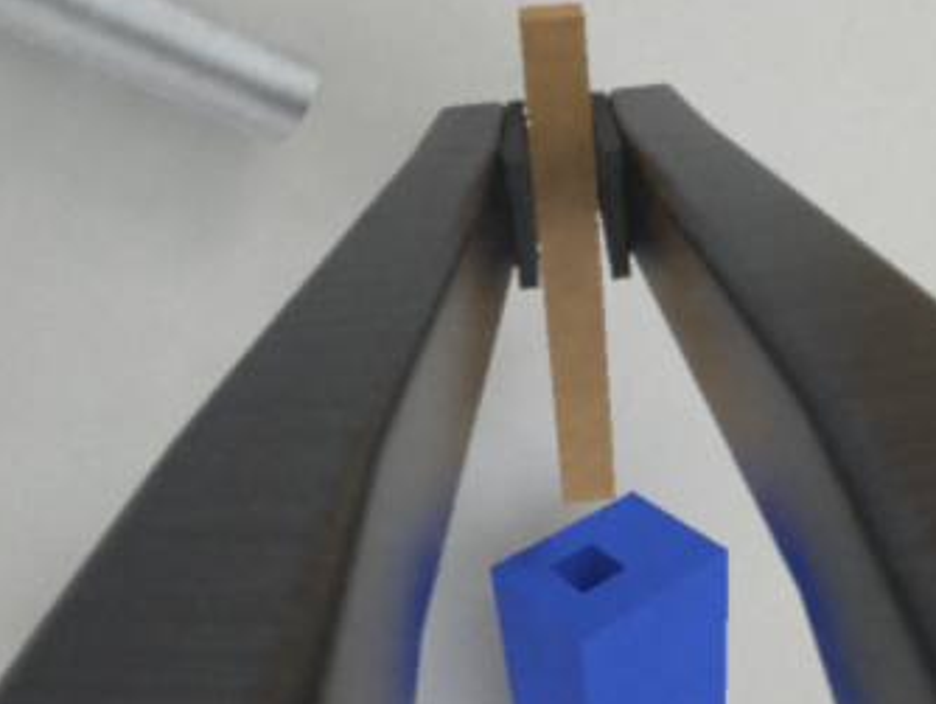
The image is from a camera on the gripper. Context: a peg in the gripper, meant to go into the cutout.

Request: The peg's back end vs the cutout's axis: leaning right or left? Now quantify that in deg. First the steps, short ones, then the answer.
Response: Leading end at [588, 485]
50 mm back along its center line: [563, 172]
If it were straight, that would be at [559, 164]
The difference has a component of 3.1 px right
At about 7.93 px/mm, that's 3.1 / 7.93 = 0.4 mm
Its back end leans asin(0.4 / 50) = 0° that way
Final answer: 0 degrees
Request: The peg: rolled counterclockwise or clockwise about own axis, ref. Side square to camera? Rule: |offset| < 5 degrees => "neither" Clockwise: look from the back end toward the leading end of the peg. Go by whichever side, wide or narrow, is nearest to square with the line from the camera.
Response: neither
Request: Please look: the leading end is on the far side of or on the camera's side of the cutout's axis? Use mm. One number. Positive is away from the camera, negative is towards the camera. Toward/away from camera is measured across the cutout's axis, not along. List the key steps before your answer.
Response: Leading end at [588, 485], cutout at [587, 567]
Gap along the axis ≈ 14.9 mm
Pushed straight in, it lands at [594, 560]
Its miss has a component of 7.2 px away from the camera
Scale that way ≈ 4.11 px/mm
Offset = 7.2 / 4.11 = 1.8 mm
Final answer: 1.8
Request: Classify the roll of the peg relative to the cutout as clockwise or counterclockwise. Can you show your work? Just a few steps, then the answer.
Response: Across its leading end, its midline runs from [562, 487] to [613, 482]
Matched to the cutout, that would run from [567, 496] to [607, 473]
So it's rolled about 36° clockwise
Final answer: Clockwise
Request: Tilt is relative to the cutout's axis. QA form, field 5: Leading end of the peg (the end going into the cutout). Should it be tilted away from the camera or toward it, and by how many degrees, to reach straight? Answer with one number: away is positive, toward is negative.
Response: -3°
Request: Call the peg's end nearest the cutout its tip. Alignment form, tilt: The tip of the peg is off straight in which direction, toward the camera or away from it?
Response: The tip is off straight by 3° away from the camera.
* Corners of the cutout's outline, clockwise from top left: [547, 567], [591, 542], [627, 568], [583, 594]
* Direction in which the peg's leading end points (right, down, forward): [0.08, 0.94, 0.33]
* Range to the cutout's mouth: 16.0 cm
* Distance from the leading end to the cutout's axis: 2.1 mm
